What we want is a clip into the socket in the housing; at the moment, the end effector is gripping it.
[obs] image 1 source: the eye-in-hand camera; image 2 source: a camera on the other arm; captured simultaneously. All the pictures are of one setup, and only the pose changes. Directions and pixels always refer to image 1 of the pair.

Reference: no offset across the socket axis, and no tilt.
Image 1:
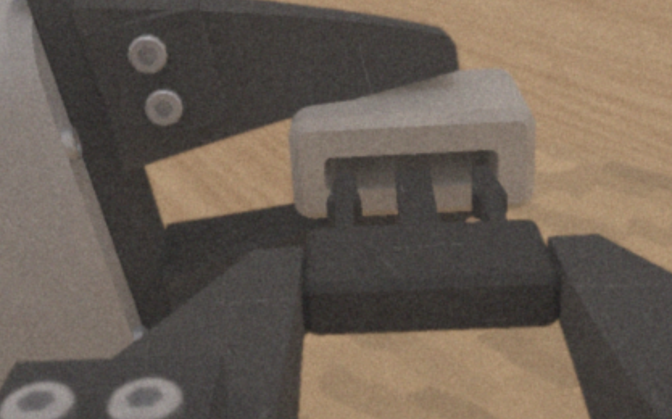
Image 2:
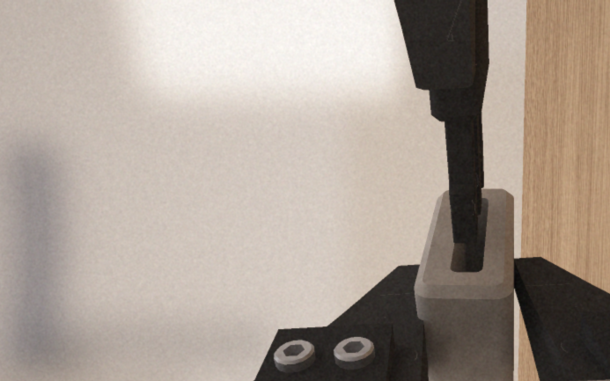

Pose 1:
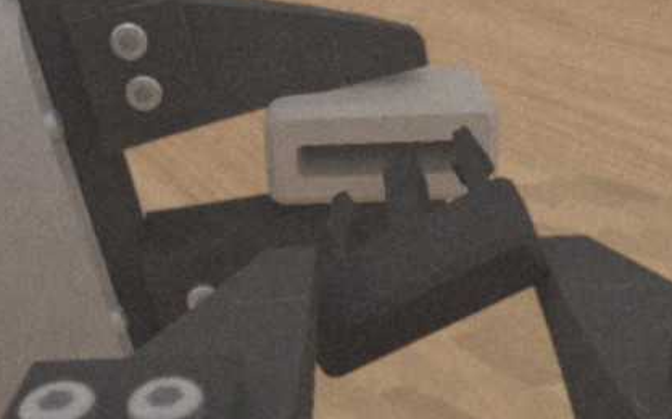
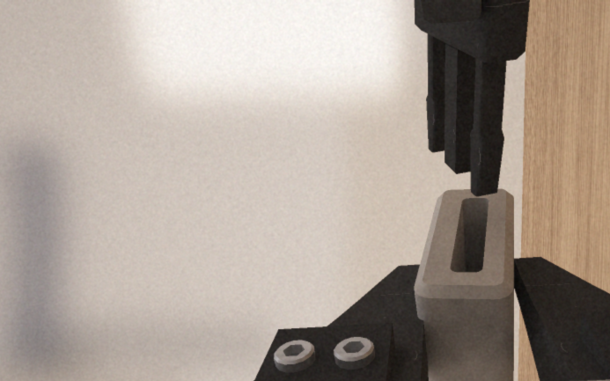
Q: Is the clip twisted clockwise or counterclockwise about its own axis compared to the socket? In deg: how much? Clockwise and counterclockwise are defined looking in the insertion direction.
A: counterclockwise, 28.5°
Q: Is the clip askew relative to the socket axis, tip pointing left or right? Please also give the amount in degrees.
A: 0.0°
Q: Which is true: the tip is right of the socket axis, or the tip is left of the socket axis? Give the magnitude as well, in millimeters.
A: right, 3.4 mm
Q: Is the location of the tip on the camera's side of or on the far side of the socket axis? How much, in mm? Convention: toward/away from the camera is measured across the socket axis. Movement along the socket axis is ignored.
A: camera's side, 1.4 mm
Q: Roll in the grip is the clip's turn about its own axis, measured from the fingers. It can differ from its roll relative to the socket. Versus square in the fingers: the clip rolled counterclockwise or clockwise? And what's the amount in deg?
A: counterclockwise, 27.3°
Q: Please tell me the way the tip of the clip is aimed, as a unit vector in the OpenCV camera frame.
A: [0.02, -0.48, 0.88]
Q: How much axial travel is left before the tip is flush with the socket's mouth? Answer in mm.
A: 11.2 mm

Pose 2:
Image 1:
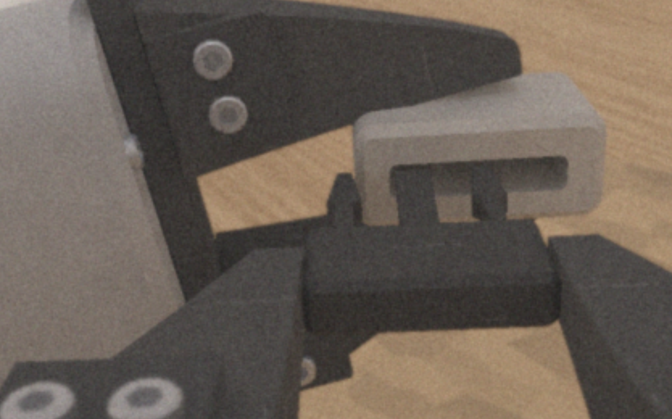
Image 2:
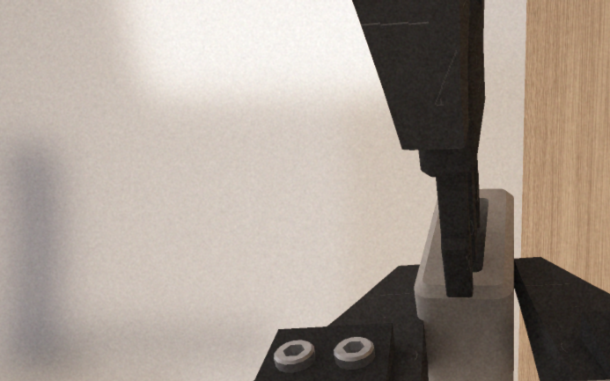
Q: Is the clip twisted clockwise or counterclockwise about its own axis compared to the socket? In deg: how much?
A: 0.0°
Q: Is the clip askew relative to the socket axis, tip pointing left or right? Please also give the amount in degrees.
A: right, 1.0°
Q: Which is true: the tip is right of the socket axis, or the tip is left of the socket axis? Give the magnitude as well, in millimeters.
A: left, 9.4 mm
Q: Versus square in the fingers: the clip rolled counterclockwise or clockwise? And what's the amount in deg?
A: 0.0°
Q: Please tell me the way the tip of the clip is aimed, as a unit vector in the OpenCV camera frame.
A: [0.03, -0.43, 0.90]
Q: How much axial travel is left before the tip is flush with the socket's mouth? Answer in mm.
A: 1.0 mm

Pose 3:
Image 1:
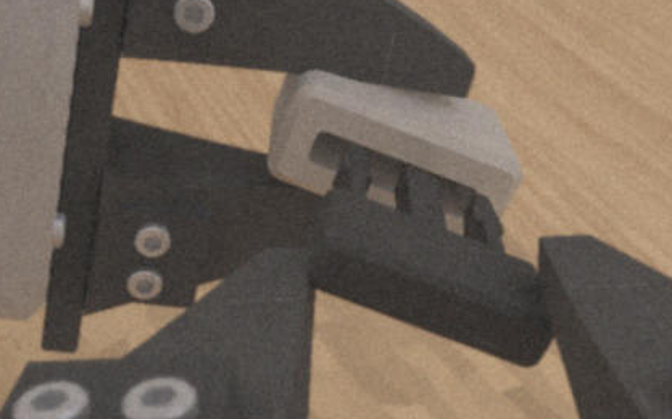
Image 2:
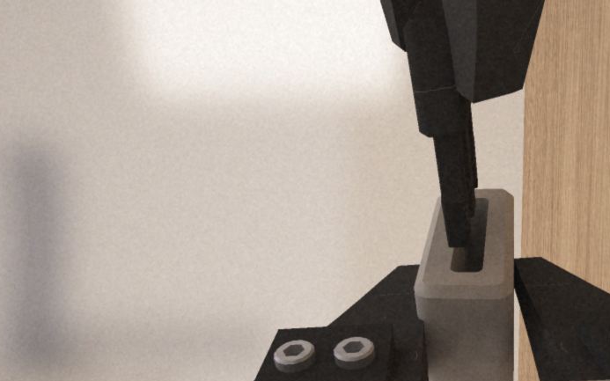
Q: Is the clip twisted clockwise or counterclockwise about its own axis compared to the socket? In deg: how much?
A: counterclockwise, 0.2°
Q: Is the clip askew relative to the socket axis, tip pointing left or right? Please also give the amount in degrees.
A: right, 1.4°
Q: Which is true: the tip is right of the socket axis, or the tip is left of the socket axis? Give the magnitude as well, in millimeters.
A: right, 2.9 mm
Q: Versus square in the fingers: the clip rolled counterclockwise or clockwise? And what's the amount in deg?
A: clockwise, 26.2°
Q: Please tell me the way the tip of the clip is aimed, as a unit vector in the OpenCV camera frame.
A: [0.03, -0.43, 0.90]
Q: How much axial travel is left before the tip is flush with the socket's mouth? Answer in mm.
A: 2.6 mm
